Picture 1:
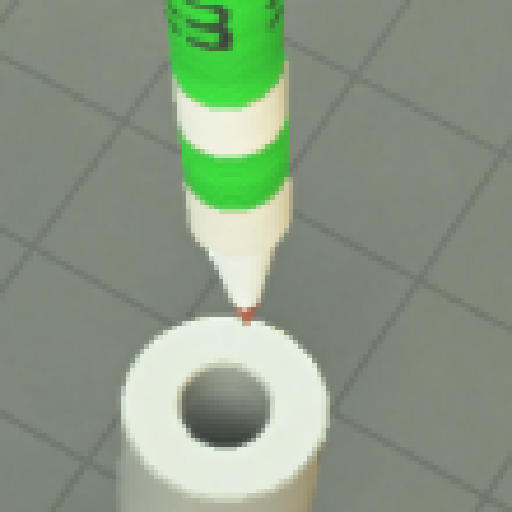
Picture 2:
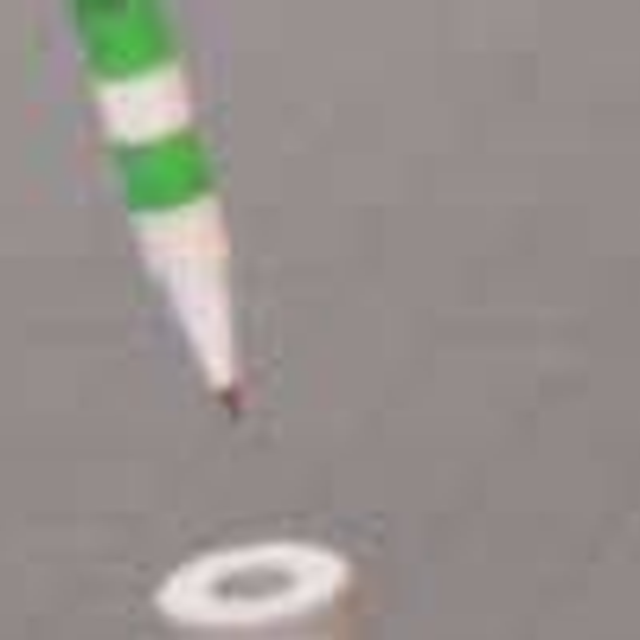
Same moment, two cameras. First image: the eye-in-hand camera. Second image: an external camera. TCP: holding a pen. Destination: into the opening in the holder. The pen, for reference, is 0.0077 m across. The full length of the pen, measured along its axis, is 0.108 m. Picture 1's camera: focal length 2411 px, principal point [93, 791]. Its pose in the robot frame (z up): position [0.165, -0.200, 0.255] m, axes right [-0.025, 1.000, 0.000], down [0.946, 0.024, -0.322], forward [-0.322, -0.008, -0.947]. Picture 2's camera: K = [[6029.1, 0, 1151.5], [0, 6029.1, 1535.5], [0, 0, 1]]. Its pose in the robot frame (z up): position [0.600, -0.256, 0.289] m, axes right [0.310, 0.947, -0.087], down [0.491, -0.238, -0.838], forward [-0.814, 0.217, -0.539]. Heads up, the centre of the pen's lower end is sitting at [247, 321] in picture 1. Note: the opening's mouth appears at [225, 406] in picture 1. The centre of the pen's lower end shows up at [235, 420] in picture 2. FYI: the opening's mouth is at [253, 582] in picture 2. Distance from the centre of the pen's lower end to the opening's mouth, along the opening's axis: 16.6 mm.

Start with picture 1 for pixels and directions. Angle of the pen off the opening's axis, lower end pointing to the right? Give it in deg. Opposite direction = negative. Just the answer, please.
6

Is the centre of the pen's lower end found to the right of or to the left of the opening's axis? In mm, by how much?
Right, 1.1 mm

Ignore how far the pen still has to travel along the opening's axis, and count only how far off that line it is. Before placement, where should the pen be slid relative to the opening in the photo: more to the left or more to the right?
It should be slid more to the left.
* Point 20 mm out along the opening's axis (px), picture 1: [237, 288]
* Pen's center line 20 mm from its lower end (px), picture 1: [237, 184]
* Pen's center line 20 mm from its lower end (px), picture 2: [178, 220]
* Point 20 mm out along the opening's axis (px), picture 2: [217, 384]
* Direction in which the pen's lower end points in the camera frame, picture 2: [0.18, 0.81, 0.56]
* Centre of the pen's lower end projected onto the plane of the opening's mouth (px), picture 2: [265, 584]
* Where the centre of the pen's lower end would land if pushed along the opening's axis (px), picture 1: [236, 416]
